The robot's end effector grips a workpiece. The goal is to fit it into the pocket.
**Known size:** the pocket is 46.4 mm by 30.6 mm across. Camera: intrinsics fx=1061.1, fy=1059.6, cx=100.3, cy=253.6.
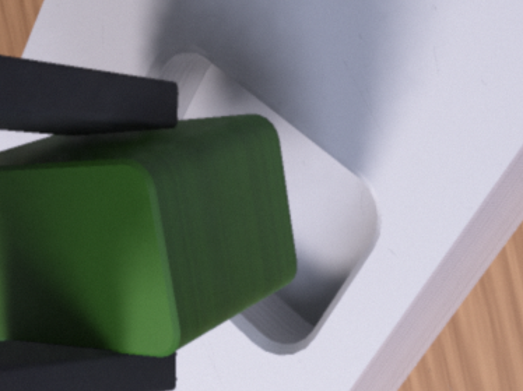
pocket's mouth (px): [228, 196]
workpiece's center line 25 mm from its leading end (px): [58, 251]
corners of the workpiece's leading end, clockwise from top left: [61, 133], [274, 115], [298, 282], [87, 274]
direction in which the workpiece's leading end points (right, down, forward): [0.64, -0.29, 0.71]
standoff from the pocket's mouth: 16 mm
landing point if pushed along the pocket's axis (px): [233, 193]

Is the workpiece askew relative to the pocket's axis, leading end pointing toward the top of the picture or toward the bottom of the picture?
up

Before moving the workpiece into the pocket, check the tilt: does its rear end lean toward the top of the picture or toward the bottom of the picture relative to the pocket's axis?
down

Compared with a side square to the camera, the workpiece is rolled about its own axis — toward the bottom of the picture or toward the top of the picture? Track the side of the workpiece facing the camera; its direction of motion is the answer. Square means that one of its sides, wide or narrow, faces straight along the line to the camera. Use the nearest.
down

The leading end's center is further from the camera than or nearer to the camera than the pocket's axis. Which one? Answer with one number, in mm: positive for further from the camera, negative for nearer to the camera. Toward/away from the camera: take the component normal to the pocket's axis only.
-1

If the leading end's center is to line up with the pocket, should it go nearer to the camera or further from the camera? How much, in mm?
further, 1 mm

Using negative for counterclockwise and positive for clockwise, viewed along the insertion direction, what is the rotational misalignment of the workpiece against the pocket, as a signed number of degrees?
-37°
